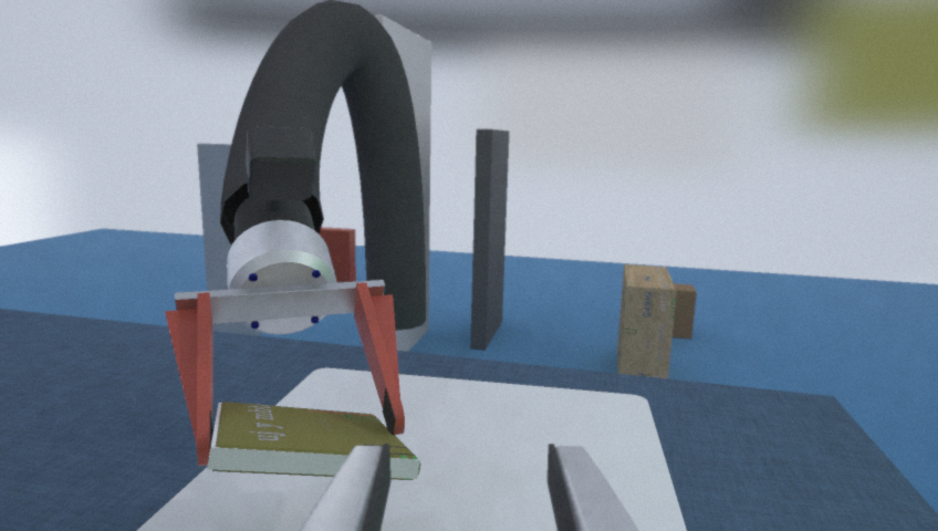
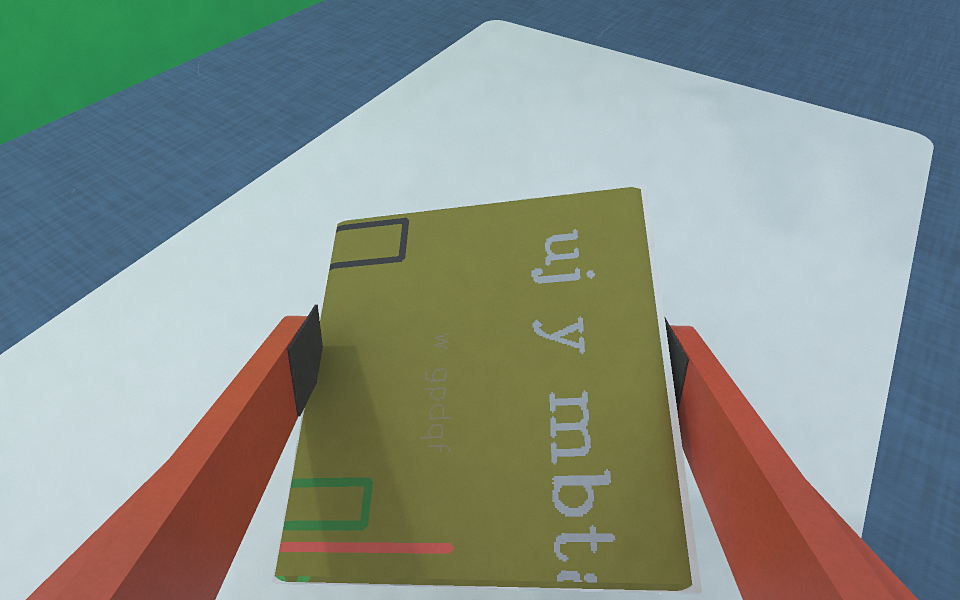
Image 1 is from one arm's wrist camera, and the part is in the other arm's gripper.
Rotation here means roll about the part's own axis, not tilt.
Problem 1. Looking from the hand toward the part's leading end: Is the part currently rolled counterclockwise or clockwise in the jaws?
counterclockwise

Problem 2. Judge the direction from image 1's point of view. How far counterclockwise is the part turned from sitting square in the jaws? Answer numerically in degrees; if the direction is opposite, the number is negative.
-13

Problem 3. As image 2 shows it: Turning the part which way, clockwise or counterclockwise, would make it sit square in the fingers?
clockwise

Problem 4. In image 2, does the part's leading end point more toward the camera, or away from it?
away

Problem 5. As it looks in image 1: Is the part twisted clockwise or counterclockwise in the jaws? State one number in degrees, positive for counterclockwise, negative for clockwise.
-13

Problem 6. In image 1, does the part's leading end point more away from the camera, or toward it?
toward
